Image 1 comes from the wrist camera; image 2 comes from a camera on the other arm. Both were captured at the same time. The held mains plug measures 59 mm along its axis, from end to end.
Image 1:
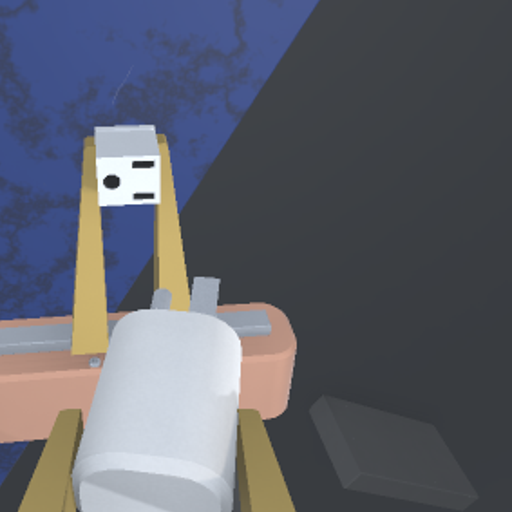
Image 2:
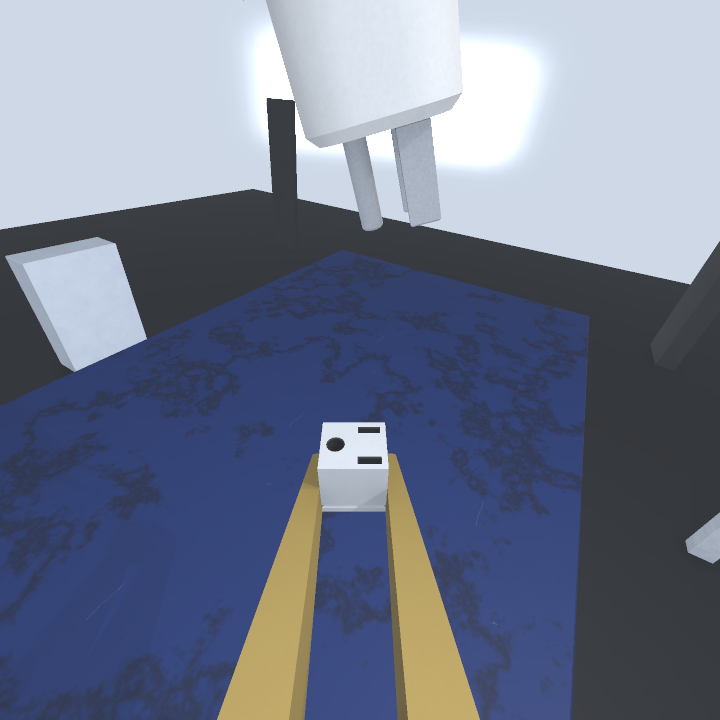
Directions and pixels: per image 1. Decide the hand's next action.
Tilt the held mains plug's tail end 14 degrees to the right, pivoting on its tip. Shift the held mains plug 11.5 mm to the left and 4.9 mm further from the camera. Then push it straight in.
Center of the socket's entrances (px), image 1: (129,181)
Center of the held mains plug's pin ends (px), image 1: (186,296)
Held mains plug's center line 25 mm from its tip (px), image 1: (173,369)
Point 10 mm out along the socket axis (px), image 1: (130,196)
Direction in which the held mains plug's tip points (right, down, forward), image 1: [0.12, -0.59, 0.80]
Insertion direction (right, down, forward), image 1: [-0.12, -0.59, 0.80]
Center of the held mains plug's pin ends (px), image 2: (398,221)
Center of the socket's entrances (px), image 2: (353,444)
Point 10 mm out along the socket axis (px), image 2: (353,422)
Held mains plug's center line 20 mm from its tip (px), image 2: (380,116)
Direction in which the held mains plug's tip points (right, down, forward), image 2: [0.24, 0.79, 0.57]
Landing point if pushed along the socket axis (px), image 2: (385,430)
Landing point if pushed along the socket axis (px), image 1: (160,164)
